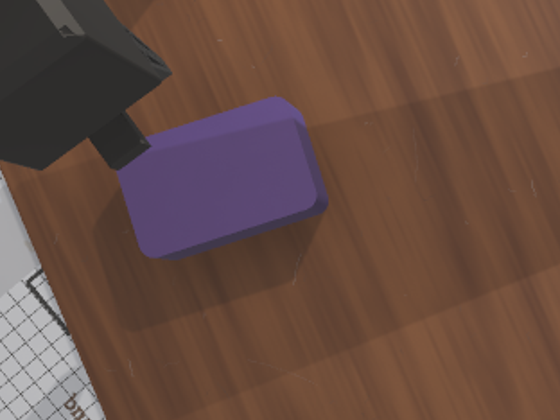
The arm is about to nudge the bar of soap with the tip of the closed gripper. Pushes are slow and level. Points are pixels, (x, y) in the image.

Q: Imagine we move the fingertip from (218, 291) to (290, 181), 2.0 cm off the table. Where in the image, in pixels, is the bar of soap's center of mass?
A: (223, 180)

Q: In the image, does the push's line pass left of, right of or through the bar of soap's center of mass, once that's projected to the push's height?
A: Right of it

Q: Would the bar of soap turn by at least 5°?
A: Yes
